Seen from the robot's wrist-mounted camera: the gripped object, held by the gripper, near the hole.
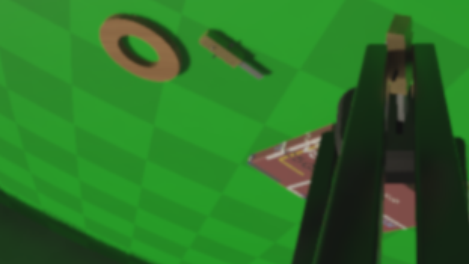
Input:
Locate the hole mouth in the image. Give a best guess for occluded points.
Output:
(399, 126)
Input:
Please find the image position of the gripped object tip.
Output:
(403, 115)
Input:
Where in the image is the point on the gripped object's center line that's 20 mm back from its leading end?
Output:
(401, 65)
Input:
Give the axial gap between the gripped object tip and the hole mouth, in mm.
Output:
9.1
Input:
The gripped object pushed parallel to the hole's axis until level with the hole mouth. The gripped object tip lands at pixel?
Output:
(403, 132)
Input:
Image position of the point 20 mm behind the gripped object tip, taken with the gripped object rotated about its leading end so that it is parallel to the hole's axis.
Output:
(401, 72)
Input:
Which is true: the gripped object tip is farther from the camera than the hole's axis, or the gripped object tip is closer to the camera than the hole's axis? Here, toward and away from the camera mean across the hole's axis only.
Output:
Closer
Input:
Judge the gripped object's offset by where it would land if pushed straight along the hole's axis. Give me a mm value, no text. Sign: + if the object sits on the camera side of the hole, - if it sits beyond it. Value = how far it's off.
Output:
2.0
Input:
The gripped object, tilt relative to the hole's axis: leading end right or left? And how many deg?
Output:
0°
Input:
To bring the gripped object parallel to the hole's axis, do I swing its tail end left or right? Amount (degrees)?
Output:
0°
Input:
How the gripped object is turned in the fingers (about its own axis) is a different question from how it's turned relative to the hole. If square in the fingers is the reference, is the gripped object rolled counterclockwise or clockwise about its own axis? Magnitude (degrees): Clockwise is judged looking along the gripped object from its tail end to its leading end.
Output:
Hard to tell from this view: somewhere between 27° clockwise and 3° counterclockwise. I'd look again from closer, or from another side.
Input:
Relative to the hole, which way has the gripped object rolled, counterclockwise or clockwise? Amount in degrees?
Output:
Hard to tell from this view: probably between 20° clockwise and 10° counterclockwise. A closer look or another angle would help.
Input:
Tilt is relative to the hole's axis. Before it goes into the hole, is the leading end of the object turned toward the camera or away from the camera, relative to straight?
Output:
toward
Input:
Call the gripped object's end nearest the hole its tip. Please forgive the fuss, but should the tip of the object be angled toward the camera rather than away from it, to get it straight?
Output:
No
